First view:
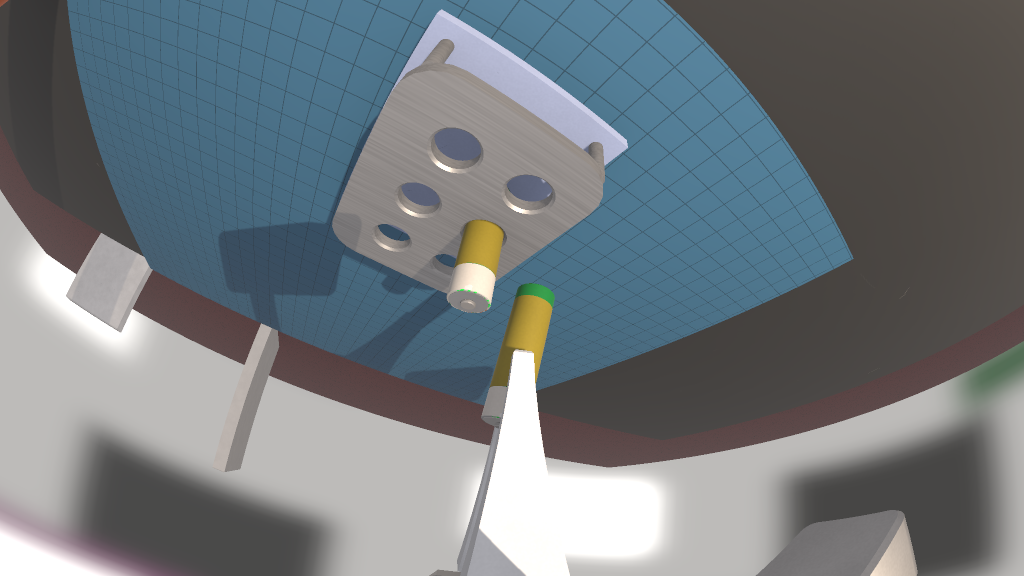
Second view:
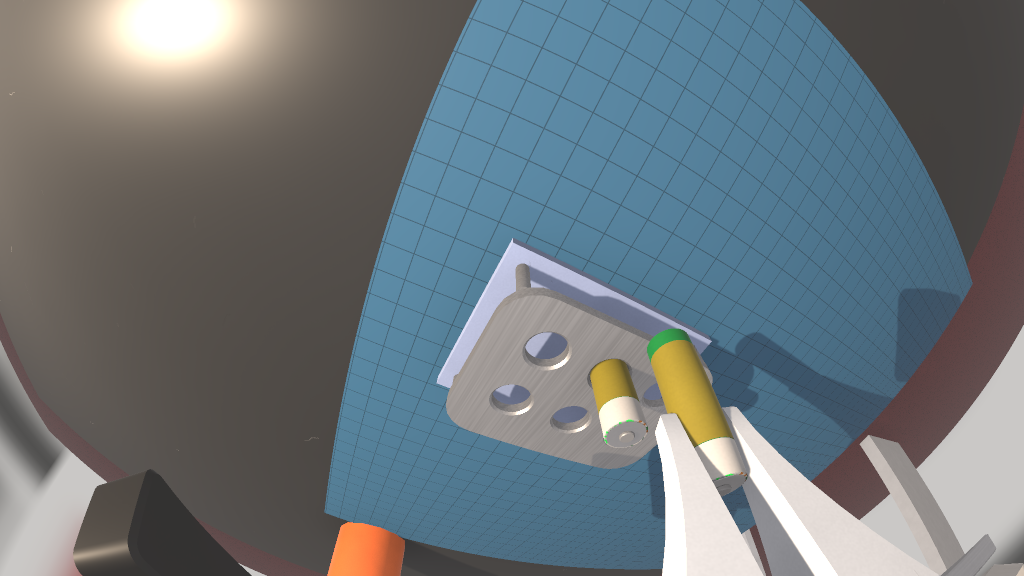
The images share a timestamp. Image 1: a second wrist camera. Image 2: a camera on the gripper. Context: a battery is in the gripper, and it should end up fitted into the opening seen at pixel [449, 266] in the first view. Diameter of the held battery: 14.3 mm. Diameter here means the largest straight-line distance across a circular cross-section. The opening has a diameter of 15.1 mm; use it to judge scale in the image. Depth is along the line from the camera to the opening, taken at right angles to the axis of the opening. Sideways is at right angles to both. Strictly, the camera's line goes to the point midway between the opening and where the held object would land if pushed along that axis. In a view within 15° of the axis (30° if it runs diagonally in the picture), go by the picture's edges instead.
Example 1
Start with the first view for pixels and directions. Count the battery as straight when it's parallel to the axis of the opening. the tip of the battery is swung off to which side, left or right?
right
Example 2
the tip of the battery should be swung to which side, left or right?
left
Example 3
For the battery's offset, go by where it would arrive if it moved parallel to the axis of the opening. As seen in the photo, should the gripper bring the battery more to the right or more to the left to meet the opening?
It should bring it more to the left.
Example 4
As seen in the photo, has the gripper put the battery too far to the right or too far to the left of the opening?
It has put it too far to the right.
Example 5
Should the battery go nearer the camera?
No
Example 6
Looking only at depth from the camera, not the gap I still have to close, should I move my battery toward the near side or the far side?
Toward the far side.
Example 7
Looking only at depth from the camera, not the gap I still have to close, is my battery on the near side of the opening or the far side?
It's on the near side.
